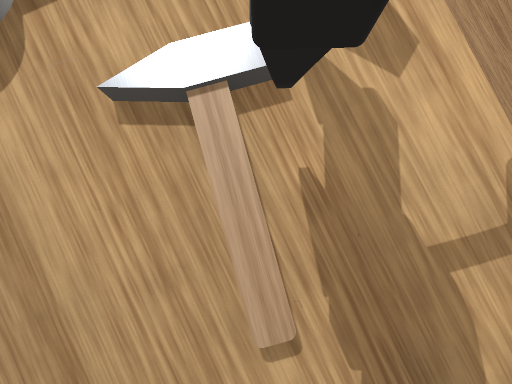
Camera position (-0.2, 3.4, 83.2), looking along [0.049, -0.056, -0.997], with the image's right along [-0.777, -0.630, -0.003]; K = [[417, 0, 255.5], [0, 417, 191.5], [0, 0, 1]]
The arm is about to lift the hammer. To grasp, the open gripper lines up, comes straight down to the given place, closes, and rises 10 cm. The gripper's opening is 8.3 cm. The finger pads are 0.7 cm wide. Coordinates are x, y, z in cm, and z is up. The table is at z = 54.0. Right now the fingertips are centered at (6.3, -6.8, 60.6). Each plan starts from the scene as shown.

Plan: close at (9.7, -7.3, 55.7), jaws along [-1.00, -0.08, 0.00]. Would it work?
No

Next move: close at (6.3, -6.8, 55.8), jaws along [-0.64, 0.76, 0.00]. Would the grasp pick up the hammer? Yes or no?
No

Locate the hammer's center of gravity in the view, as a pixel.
(210, 79)
